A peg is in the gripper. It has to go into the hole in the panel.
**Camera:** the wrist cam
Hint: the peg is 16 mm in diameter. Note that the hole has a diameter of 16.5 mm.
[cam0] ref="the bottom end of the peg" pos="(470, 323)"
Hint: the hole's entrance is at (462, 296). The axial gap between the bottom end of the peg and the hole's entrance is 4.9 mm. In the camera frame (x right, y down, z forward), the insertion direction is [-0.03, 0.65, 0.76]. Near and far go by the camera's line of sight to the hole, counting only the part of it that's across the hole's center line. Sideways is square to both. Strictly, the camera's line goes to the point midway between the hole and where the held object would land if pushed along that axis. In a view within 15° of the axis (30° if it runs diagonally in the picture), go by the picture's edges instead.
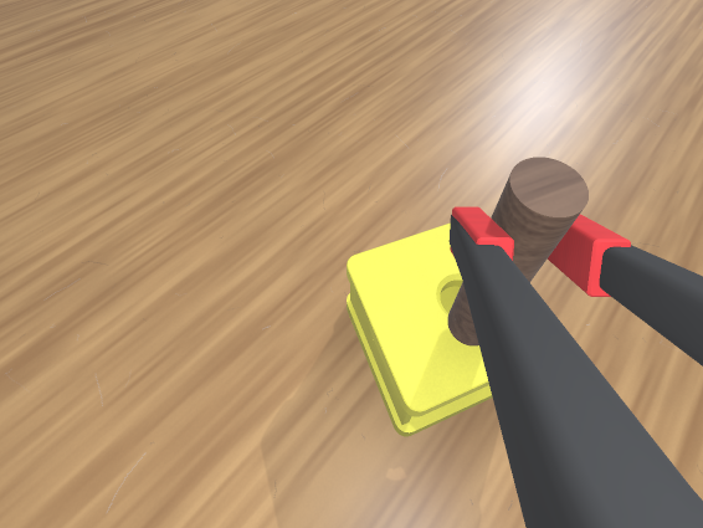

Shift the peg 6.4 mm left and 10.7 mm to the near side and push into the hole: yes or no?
No. That move goes the wrong way. Swing the peg's rear end 3 degrees to the far side, pivoting on its leading end. Move the peg 6.4 mm left and 10.7 mm to the far side. Then push it straight in.
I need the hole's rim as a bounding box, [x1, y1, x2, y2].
[441, 277, 484, 317]
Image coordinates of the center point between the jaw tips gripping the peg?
(510, 230)
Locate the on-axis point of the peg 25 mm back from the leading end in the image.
(486, 294)
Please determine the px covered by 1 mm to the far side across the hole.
2.3
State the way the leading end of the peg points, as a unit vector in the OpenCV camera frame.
[0.00, 0.61, 0.79]
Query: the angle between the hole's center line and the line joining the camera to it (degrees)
30 degrees
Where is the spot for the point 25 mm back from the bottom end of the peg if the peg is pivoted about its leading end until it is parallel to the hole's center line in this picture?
(487, 290)
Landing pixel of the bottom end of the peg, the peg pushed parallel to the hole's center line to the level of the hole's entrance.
(467, 328)
